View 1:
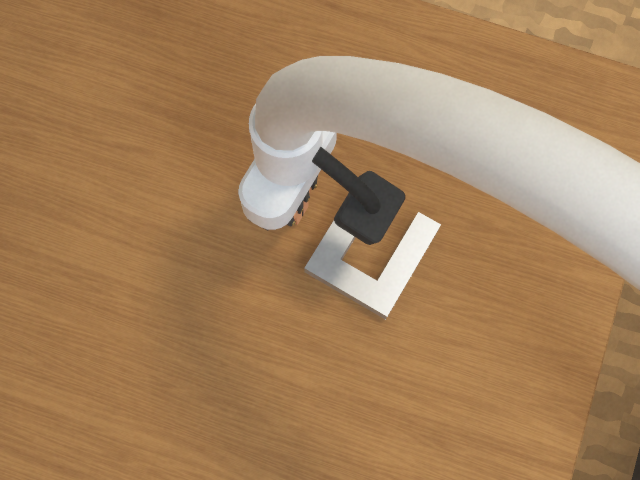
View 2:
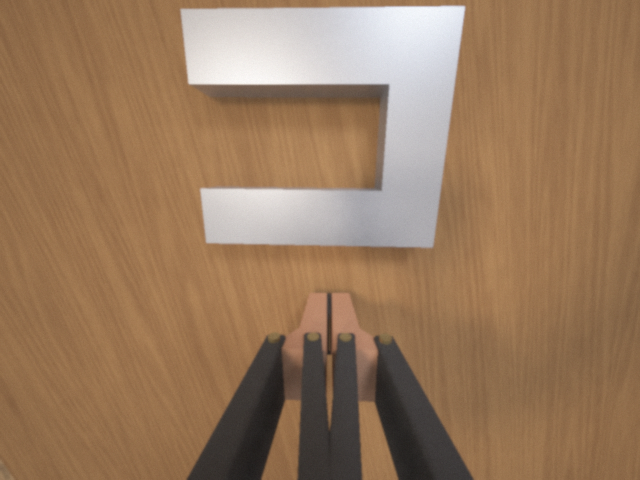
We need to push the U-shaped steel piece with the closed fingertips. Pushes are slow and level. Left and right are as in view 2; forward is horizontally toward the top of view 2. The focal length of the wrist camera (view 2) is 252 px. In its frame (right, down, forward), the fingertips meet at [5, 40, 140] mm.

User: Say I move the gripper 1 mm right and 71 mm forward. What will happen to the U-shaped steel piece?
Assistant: It slides along with almost no turn.

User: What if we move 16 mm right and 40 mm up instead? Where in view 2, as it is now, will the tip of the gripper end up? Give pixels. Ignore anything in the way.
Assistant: [368, 366]
